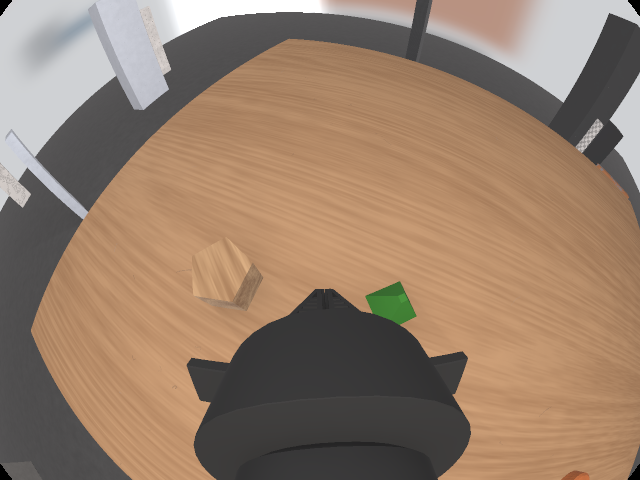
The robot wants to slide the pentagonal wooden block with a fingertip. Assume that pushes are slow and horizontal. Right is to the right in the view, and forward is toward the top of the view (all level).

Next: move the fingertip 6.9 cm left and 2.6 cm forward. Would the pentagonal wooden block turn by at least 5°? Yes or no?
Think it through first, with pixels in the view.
The push goes from (324, 296) to (233, 261).
In the view, it goes mostly left.
The center of mass is at (226, 277).
The push's line passes above the center of mass.
Pushing left, above the center of mass, turns it counterclockwise.
Answer: Yes

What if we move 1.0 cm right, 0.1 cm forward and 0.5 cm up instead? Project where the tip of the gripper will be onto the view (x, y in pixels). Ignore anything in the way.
(339, 292)
